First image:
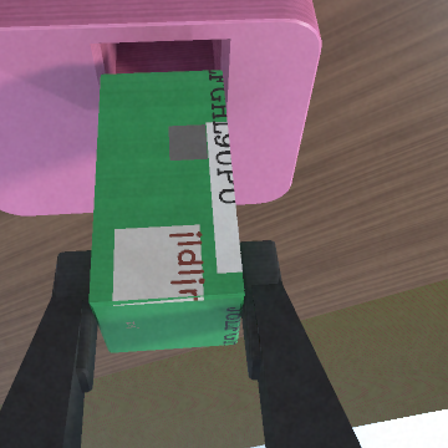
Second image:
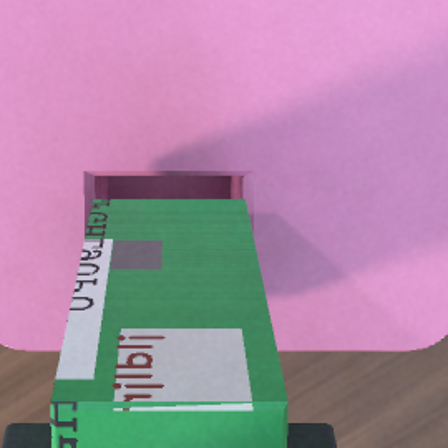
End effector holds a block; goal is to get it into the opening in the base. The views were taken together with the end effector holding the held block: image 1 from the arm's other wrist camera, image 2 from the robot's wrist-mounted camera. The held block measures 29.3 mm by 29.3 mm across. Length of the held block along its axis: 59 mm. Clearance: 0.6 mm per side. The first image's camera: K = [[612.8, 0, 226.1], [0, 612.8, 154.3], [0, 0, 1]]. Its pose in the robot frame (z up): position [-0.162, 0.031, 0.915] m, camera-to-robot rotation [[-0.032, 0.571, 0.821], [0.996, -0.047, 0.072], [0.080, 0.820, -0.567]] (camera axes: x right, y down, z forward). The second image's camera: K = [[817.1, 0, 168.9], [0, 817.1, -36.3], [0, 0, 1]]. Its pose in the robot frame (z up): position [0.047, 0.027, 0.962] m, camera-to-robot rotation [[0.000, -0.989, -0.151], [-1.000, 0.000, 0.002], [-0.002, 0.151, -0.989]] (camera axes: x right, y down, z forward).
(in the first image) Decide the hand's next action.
It's lined up and straight, so guide it straight in.
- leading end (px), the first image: [164, 108]
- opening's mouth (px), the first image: [164, 87]
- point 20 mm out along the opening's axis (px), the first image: [166, 147]
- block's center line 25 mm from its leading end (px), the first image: [167, 189]
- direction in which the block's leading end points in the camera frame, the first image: [-0.08, -0.82, 0.57]
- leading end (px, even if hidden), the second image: [169, 267]
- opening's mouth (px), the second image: [169, 250]
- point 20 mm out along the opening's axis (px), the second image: [168, 305]
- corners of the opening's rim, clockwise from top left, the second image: [93, 179], [244, 180], [242, 319], [95, 318]
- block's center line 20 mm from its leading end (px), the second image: [169, 328]
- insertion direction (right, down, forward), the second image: [0.00, -0.15, 0.99]
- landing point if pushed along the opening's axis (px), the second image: [169, 249]
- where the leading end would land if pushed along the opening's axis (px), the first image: [164, 87]
